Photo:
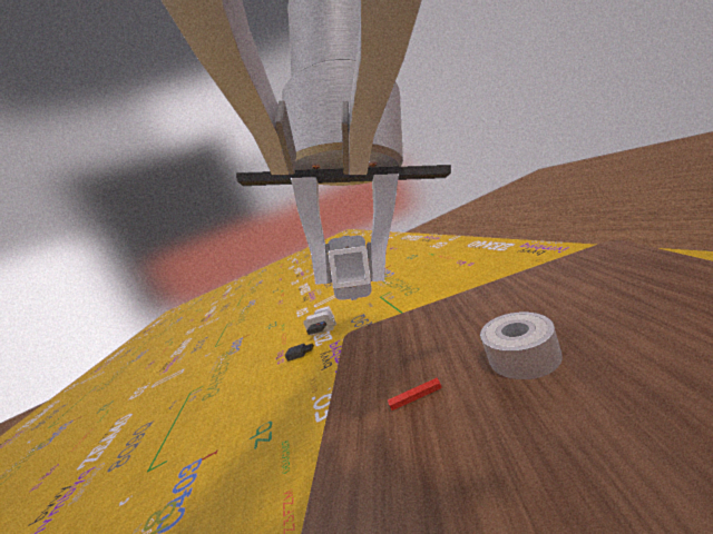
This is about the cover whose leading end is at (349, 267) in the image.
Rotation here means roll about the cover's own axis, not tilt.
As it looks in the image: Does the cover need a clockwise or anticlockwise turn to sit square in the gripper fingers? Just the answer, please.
clockwise
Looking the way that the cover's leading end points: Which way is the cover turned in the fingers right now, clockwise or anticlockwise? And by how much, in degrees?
5 deg clockwise
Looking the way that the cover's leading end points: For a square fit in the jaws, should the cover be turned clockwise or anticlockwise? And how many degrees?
5 deg anticlockwise
